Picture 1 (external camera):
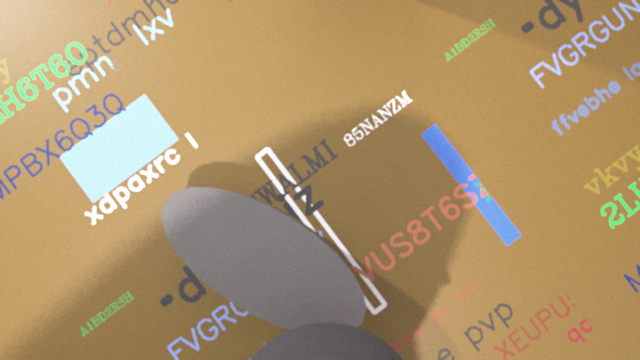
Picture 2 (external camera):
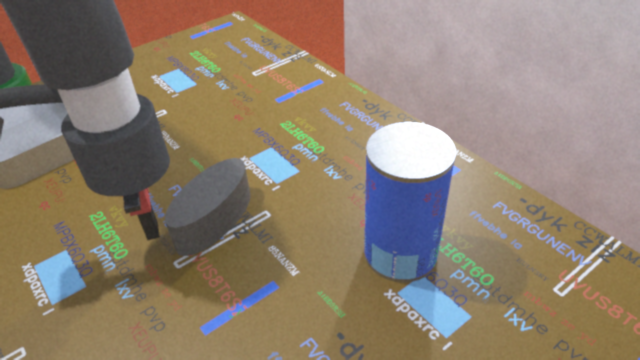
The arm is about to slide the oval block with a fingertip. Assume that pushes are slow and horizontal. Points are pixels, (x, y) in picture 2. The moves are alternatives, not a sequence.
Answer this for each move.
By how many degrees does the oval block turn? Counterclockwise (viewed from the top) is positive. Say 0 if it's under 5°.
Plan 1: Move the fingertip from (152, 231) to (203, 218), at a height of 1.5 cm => 23
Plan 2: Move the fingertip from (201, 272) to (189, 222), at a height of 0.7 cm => -34
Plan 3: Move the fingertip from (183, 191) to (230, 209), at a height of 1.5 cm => -35
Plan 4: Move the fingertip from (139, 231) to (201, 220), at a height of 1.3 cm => 21
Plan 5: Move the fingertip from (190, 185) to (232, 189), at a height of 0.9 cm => -30
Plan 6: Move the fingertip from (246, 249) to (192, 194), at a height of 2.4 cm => -44
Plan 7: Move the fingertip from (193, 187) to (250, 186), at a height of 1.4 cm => -35
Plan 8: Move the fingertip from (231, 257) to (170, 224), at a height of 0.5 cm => -58
